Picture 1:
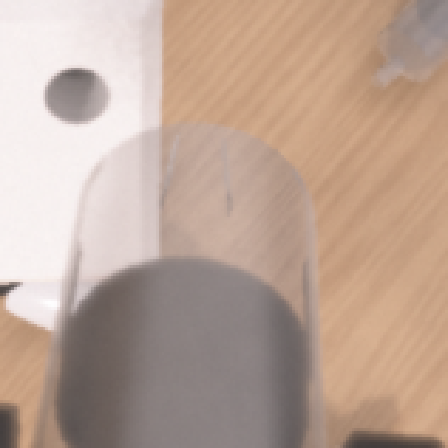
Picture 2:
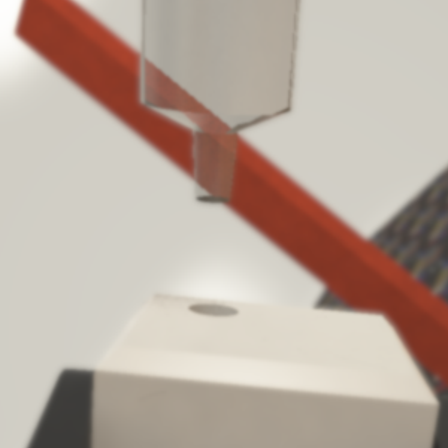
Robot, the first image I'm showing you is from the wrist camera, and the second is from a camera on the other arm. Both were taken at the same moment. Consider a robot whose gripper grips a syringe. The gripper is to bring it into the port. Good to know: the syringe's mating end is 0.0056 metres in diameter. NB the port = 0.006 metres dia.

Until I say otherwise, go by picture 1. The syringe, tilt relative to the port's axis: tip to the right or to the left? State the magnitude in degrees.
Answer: 7° right
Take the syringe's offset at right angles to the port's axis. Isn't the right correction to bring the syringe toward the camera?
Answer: No
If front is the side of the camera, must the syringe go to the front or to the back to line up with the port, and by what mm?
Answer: To the back, 1.0 mm.
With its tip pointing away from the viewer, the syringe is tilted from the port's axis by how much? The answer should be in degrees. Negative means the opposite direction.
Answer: 2
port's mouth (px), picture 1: (77, 96)
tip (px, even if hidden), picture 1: (200, 147)
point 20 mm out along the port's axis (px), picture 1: (81, 225)
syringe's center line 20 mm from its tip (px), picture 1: (189, 290)
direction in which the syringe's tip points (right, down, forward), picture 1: [0.08, -0.60, 0.79]
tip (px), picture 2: (212, 199)
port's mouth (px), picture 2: (213, 309)
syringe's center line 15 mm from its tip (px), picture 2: (217, 76)
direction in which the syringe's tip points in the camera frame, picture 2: [-0.06, 0.92, 0.38]
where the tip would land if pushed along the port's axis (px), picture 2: (205, 290)
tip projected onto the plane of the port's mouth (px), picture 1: (188, 76)
